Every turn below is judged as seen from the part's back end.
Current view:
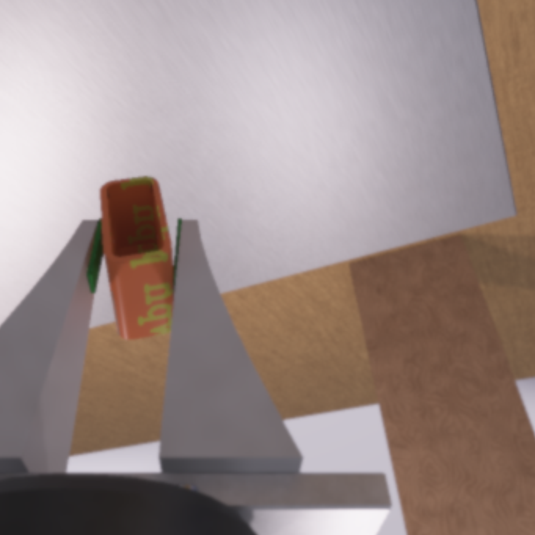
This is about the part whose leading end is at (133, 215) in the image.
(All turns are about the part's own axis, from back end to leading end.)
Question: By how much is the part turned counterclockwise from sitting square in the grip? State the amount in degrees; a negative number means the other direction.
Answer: -13
